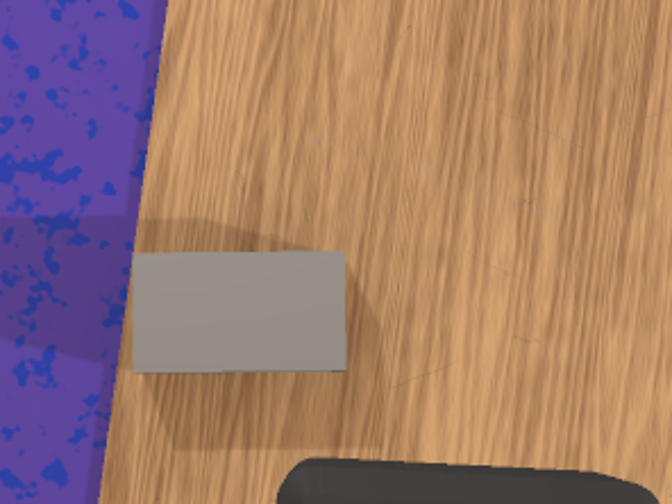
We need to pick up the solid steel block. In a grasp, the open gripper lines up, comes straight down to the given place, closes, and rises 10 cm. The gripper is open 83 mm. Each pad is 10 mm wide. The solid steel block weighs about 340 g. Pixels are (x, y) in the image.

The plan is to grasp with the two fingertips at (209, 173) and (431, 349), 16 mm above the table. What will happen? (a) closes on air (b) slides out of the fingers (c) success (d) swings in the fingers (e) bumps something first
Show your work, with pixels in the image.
Way in: clear.
The fingers overlap it by 4 mm from their tips.
They meet a corner or a slope.
That's too steep for friction to hold.
Answer: b
